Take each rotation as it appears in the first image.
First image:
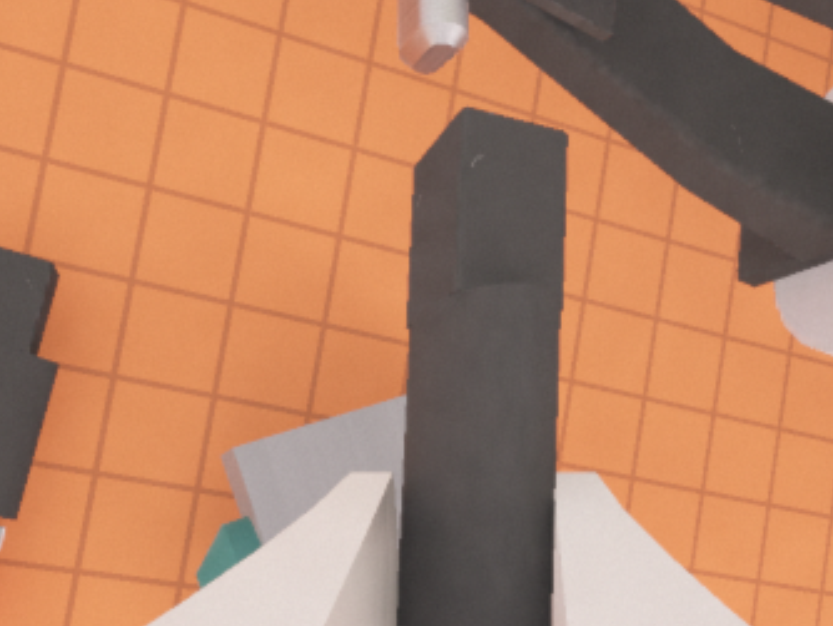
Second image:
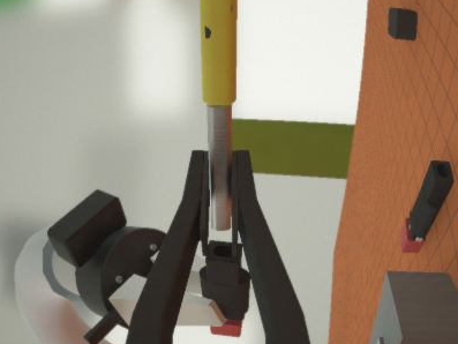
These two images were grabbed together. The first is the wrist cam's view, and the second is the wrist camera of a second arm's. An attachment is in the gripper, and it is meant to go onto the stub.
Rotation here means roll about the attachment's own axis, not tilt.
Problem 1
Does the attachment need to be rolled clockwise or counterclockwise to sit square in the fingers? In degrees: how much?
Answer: 26.0° counterclockwise
